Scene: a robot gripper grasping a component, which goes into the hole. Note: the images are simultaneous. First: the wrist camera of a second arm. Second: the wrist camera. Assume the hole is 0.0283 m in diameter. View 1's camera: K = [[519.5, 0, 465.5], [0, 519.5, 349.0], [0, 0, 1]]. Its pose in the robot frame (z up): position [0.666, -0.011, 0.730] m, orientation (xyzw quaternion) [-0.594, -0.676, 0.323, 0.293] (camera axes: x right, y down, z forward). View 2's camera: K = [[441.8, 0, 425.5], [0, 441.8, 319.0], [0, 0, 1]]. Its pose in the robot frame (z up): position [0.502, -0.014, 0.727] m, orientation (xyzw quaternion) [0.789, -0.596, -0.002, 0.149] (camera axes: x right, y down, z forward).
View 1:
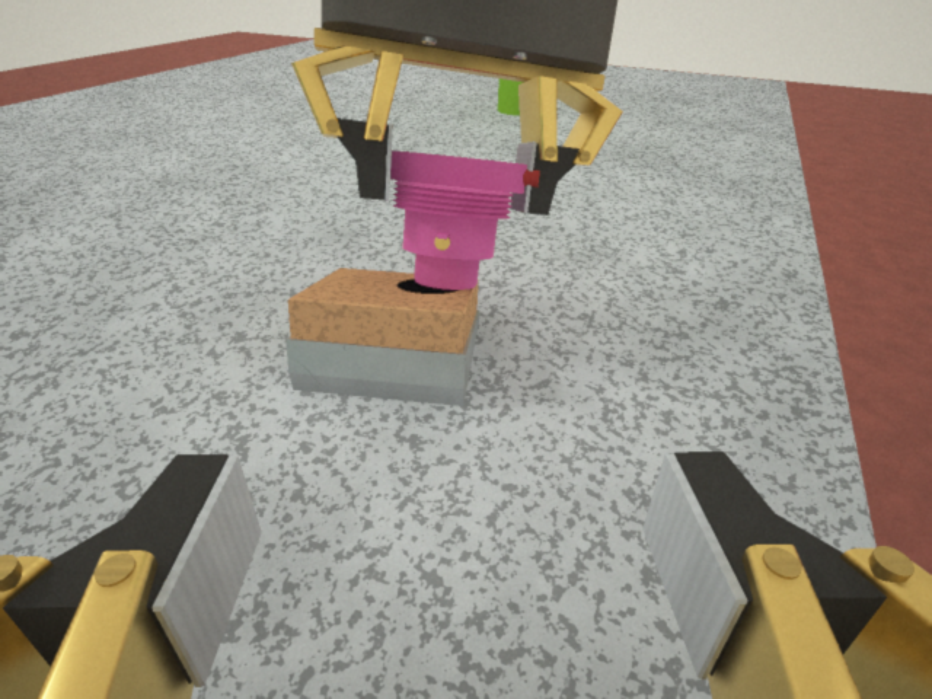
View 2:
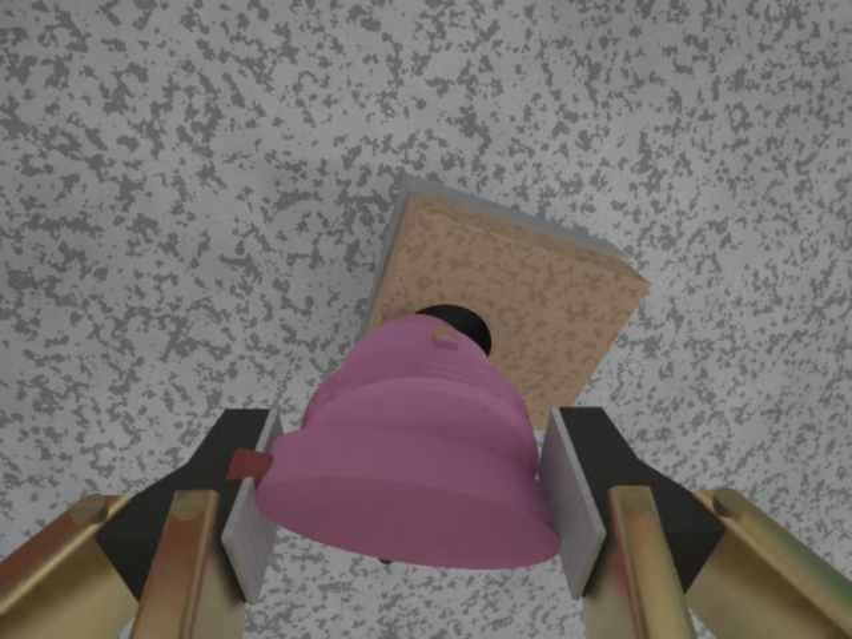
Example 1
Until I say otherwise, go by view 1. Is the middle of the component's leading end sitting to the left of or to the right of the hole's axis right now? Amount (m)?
Right, 0.007 m

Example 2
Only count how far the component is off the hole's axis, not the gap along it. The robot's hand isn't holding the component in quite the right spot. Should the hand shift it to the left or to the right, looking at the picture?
It should shift it to the left.

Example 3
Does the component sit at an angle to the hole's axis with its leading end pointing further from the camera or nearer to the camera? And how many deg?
Nearer, 3 degrees

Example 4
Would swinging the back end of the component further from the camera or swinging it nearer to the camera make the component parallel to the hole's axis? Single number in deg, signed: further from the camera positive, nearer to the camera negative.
-3

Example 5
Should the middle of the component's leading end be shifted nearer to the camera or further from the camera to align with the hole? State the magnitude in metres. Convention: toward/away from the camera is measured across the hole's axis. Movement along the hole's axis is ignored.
Nearer, 0.002 m

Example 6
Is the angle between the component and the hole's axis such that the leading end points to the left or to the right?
Left

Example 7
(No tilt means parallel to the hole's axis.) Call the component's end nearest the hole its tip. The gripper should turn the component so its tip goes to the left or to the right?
So the tip goes to the right.
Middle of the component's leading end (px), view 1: (445, 282)
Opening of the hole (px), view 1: (429, 285)
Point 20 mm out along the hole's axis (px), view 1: (430, 239)
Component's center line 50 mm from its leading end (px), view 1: (456, 162)
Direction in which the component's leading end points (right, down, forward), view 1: [-0.10, 0.94, 0.31]
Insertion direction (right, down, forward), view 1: [-0.05, 0.93, 0.36]
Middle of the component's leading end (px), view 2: (416, 354)
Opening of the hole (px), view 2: (442, 348)
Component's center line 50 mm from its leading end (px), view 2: (416, 517)
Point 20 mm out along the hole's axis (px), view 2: (451, 394)
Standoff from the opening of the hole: 0.001 m
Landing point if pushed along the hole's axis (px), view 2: (416, 352)
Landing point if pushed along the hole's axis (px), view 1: (445, 285)
